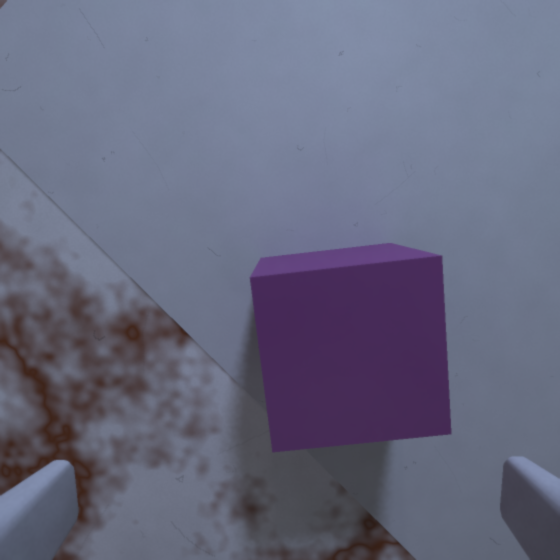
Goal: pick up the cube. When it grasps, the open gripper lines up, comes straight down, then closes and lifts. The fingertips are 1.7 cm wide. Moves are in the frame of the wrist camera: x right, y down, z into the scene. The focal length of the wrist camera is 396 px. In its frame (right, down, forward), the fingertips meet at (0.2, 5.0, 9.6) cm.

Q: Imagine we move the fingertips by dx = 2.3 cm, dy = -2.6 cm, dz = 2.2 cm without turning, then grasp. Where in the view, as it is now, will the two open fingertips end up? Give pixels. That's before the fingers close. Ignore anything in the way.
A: (189, 365) and (536, 361)

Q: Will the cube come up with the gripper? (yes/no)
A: no
